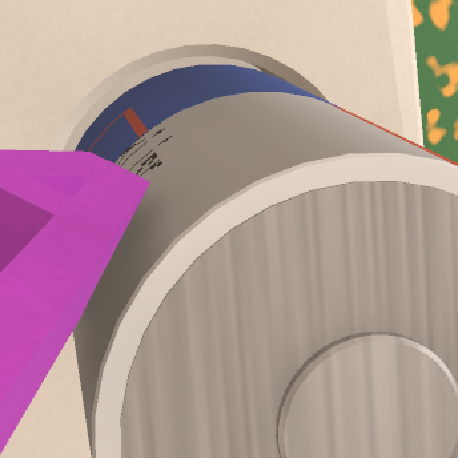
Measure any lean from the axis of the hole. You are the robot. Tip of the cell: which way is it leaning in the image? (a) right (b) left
a
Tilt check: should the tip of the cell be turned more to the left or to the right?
left
